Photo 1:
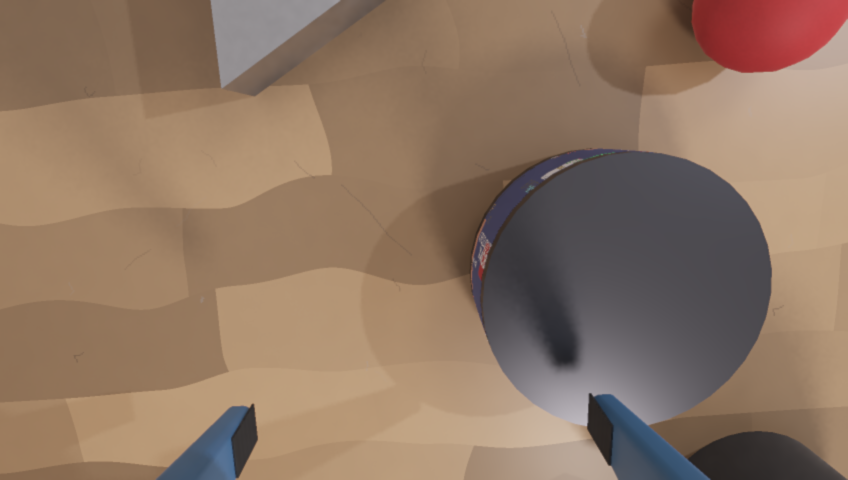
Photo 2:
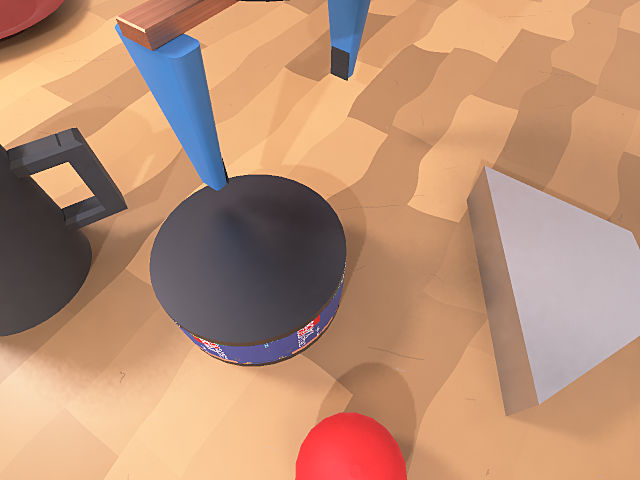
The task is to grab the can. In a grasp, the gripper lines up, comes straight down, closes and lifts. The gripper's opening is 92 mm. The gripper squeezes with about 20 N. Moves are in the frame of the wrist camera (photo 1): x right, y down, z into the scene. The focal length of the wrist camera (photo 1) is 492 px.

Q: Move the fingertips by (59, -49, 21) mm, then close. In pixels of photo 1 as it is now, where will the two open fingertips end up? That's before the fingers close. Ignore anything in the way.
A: (464, 242) and (750, 234)

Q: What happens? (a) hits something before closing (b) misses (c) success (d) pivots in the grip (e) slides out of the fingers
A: c

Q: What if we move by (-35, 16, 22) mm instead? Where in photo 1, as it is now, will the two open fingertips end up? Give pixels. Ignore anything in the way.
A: (171, 446) and (458, 437)

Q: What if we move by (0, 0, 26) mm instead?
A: (283, 392) and (561, 383)

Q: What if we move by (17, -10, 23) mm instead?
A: (332, 364) and (615, 355)

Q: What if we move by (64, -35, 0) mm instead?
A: (489, 296) and (818, 286)

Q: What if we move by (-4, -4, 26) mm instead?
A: (271, 380) and (549, 371)

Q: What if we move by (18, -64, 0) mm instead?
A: (321, 190) and (653, 181)

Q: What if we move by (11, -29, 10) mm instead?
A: (304, 310) and (613, 301)
